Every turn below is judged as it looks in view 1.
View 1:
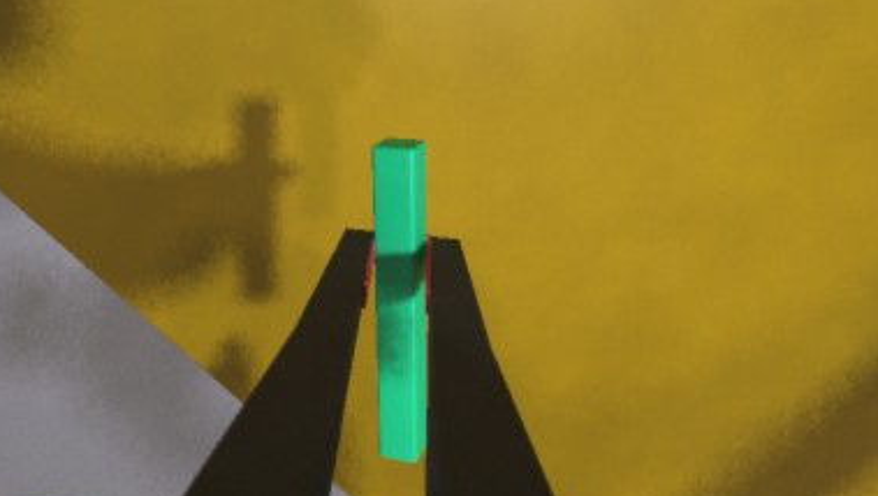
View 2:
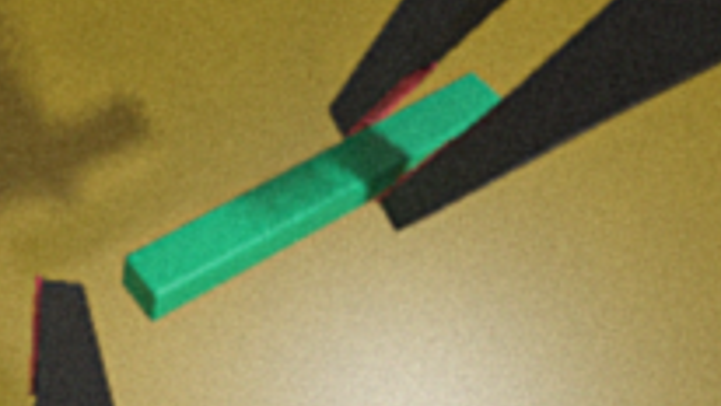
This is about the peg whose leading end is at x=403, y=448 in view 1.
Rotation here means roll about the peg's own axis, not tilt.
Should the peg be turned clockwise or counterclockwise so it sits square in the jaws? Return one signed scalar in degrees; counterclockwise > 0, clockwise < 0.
17
